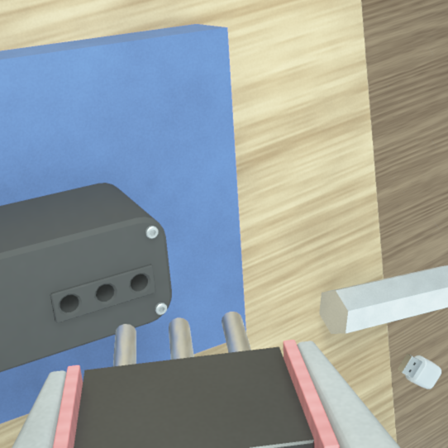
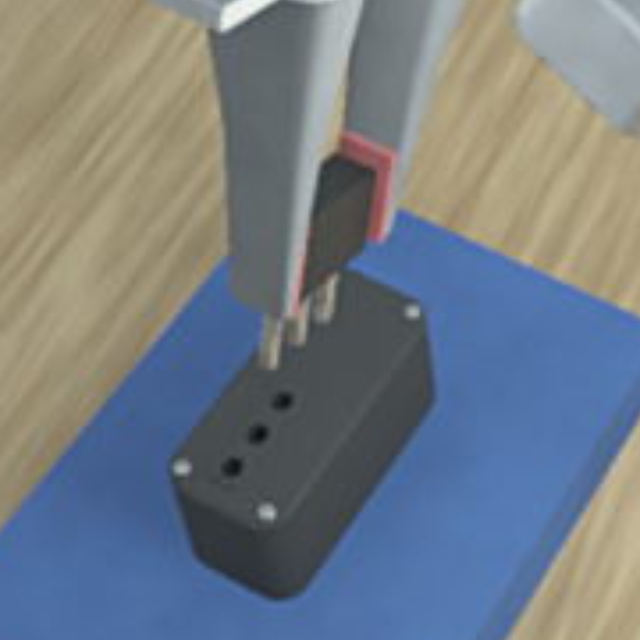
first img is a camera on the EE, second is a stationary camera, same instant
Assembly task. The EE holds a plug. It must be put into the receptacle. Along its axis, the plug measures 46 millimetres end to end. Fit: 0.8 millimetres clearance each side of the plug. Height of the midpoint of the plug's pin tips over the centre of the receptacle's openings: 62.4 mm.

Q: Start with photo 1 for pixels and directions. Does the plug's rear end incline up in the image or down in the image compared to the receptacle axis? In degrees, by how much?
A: 1° down
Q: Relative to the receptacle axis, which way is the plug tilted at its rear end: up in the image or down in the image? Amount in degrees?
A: 1° down
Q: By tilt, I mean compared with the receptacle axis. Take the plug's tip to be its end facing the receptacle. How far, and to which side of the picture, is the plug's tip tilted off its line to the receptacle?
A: 21° to the right
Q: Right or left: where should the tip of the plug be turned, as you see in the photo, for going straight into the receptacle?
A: left
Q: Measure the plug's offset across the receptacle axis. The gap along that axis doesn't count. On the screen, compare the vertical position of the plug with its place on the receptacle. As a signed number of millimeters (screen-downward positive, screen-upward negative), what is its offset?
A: -22.0 mm
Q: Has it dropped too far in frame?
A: No
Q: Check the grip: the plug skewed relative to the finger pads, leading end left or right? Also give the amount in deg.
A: 0°
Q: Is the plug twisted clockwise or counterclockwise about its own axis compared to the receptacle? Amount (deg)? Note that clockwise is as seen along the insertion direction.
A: 0°
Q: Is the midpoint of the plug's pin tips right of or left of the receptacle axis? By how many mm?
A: 2.2 mm left
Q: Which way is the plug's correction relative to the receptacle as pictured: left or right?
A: Right
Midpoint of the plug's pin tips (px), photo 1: (179, 326)
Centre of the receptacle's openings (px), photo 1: (105, 293)
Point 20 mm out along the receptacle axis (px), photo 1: (126, 322)
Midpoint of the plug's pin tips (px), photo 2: (294, 339)
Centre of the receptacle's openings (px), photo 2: (256, 432)
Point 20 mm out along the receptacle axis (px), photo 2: (246, 394)
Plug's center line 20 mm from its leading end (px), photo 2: (303, 277)
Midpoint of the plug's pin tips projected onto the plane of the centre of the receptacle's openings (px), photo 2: (321, 465)
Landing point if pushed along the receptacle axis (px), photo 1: (96, 232)
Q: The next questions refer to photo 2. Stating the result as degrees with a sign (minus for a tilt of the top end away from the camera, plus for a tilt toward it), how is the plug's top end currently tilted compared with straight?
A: -14°
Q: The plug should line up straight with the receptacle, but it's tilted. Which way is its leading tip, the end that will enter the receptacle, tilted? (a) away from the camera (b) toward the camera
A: b
